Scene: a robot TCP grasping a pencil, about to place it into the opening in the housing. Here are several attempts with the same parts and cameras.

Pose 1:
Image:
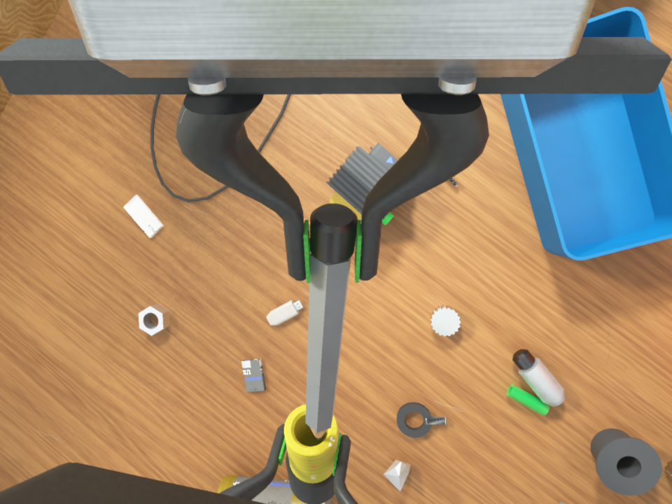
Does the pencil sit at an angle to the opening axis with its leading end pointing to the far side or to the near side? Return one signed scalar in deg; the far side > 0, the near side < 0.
-1
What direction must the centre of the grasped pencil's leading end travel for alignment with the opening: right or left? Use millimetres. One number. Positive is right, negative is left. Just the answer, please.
-2
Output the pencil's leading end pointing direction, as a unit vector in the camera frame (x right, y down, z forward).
[-0.06, 0.74, 0.67]

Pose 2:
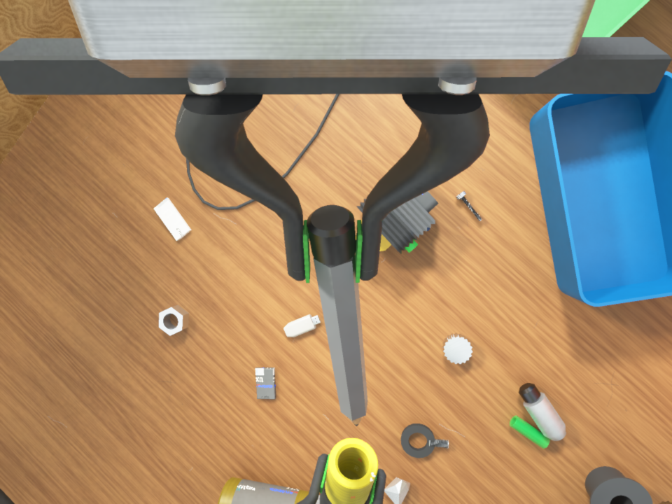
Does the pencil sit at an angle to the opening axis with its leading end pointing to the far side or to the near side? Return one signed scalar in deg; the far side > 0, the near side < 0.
4
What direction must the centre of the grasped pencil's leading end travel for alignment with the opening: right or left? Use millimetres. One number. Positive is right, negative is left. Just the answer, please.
2
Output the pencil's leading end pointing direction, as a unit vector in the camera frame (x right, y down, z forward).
[0.09, 0.70, 0.71]

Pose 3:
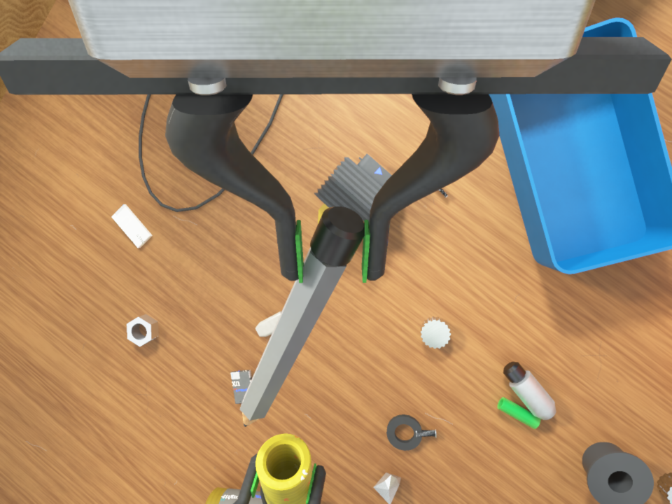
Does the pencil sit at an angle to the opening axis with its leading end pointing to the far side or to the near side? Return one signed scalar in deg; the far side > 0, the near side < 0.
7
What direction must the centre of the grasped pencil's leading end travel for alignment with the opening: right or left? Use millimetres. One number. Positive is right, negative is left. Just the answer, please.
10
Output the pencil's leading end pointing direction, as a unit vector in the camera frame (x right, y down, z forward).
[-0.34, 0.68, 0.65]

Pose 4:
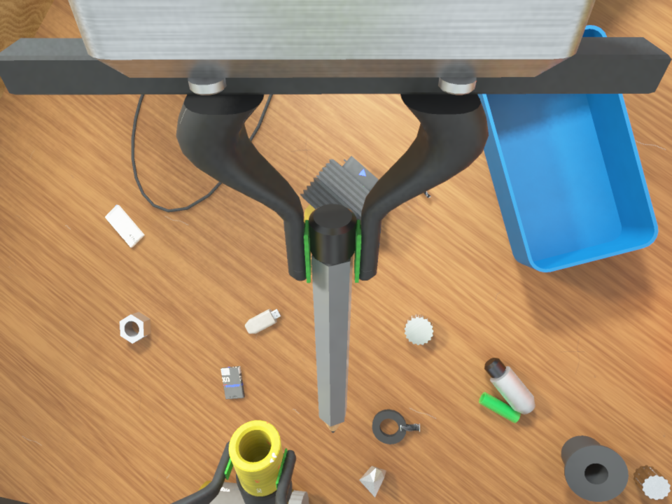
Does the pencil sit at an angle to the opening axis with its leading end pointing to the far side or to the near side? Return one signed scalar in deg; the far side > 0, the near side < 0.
0
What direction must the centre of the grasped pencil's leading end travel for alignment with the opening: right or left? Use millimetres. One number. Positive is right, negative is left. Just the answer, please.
-30
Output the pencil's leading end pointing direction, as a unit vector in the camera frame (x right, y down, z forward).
[0.00, 0.72, 0.70]

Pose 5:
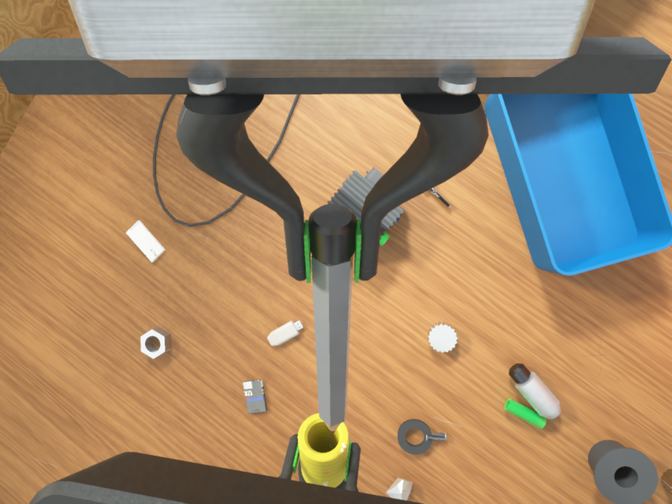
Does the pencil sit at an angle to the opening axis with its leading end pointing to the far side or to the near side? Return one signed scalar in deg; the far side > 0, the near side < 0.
3
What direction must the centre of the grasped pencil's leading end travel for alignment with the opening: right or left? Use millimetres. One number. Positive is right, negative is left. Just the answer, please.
-4
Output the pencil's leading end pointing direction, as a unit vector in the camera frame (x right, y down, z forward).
[0.00, 0.72, 0.70]

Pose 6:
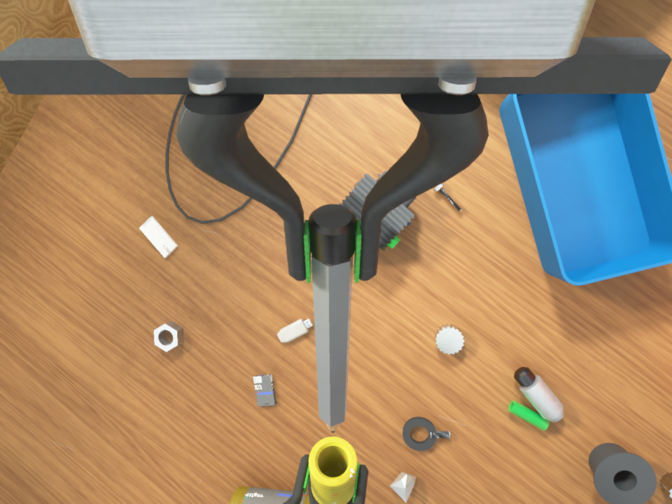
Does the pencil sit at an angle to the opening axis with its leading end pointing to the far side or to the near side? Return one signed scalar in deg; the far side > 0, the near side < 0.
0
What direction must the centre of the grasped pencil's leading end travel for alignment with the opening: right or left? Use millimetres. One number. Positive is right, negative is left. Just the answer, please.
0
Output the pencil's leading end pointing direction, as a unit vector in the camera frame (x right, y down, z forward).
[0.00, 0.72, 0.70]

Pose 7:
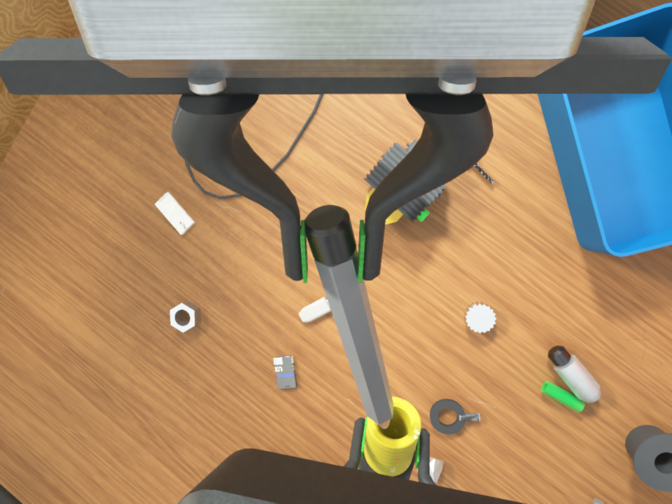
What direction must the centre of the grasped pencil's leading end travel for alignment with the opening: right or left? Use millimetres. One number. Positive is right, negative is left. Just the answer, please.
3
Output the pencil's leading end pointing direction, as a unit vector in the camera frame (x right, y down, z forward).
[0.20, 0.70, 0.68]

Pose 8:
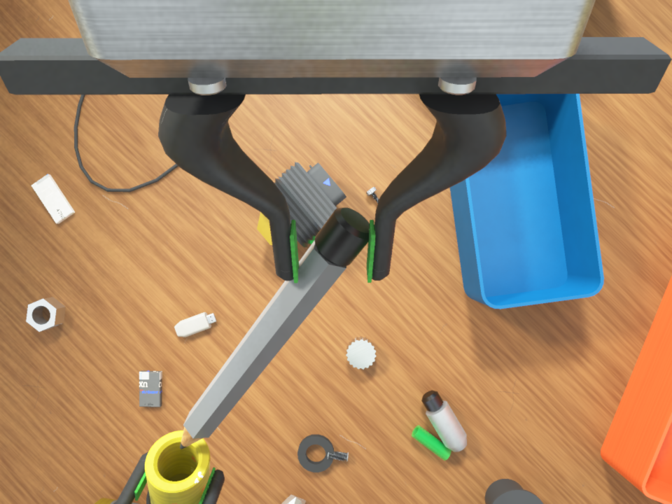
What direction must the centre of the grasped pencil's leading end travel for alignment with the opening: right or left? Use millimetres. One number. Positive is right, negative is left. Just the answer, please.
-1
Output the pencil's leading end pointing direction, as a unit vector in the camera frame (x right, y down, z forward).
[-0.54, 0.69, 0.48]
